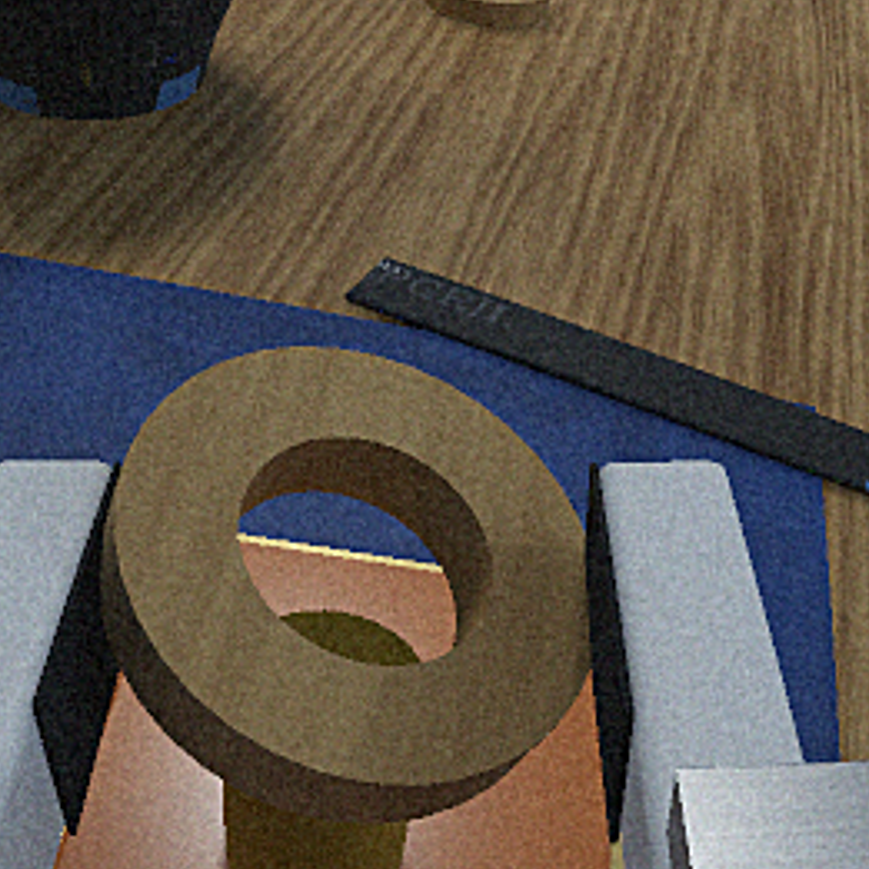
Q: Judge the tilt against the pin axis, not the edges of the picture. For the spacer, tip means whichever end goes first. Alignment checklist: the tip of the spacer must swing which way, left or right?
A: right
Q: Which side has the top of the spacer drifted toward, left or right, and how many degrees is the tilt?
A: Right, 15°
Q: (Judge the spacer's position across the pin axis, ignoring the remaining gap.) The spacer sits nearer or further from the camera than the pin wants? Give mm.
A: Further, 1 mm.
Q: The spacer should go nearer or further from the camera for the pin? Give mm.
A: Nearer, 1 mm.
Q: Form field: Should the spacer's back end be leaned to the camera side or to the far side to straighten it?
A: The back end should be leaned 12° to the far side.
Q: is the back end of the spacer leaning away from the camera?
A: no
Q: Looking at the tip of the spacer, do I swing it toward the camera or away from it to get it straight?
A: Toward
